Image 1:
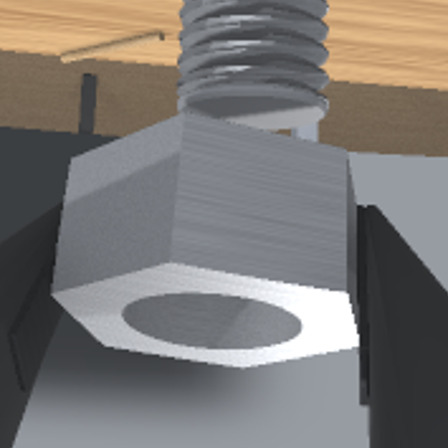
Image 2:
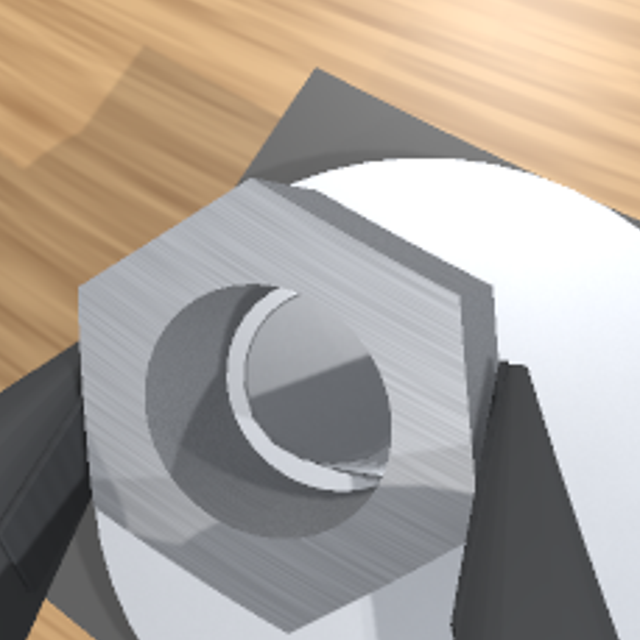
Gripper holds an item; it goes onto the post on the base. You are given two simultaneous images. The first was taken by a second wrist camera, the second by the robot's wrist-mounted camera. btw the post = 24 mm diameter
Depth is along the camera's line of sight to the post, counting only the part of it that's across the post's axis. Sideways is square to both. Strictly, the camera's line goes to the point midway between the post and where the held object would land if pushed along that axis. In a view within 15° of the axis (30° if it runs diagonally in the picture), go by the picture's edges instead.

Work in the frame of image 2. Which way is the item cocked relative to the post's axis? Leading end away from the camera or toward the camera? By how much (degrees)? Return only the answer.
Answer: away, 8 deg
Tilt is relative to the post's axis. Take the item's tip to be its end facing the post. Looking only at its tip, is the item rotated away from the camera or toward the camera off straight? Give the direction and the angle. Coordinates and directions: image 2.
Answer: Away from the camera, 8°
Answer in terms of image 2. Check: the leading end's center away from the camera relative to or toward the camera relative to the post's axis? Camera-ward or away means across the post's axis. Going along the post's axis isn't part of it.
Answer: toward
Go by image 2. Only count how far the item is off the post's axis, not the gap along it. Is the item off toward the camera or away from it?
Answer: toward
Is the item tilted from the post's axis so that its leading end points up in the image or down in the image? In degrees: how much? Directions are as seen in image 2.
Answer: up, 16 deg
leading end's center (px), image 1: x=221, y=190
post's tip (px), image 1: x=252, y=114
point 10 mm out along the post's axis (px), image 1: x=251, y=179
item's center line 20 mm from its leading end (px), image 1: x=212, y=321
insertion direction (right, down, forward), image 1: [-0.01, -0.95, 0.31]
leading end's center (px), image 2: x=328, y=386
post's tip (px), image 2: x=328, y=372
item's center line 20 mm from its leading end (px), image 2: x=264, y=413
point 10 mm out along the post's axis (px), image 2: x=303, y=357
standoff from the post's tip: 12.2 mm
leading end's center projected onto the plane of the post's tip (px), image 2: x=358, y=402
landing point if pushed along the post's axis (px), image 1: x=222, y=109
